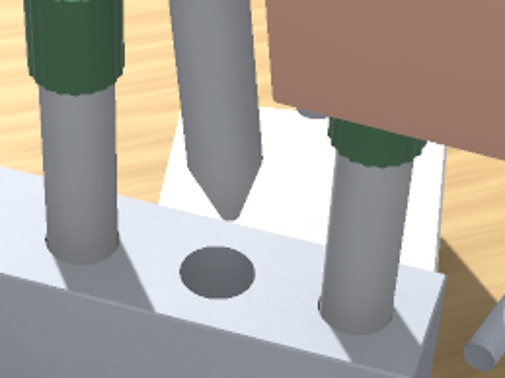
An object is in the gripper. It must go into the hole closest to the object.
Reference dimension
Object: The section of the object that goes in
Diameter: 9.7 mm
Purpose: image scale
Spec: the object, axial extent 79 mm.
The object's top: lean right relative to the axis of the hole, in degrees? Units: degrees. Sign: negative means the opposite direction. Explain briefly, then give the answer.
Tip at [230, 215]
20 mm back along its center line: [217, 85]
If it were straight, that would be at [235, 95]
The difference has a component of 18.7 px left
At about 8.15 px/mm, that's 18.7 / 8.15 = 2.3 mm
Its top leans asin(2.3 / 20) = 7° that way, so its tip points right
So: -7
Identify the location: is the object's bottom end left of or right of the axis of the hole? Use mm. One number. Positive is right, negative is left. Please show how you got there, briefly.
Tip at [230, 215], hole at [217, 272]
Gap along the axis ≈ 11.4 mm
Pushed straight in, it lands at [227, 277]
Its miss has a component of 10.3 px right
Scale that way ≈ 7.39 px/mm
Offset = 10.3 / 7.39 = 1.4 mm
So: +1.4
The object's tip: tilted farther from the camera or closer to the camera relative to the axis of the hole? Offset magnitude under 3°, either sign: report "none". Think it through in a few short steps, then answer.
If it were straight, the object would be seen about 47° from end-on
It's seen about 54° from end-on
Its top leans 54 - 47 = 7° farther from the camera, so its tip points closer to the camera
So: Closer
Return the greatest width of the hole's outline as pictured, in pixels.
75
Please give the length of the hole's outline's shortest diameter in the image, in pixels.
53
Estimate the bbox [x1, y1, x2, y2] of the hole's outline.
[179, 246, 255, 299]
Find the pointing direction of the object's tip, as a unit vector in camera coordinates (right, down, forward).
[0.07, 0.76, 0.65]
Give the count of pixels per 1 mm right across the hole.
7.4
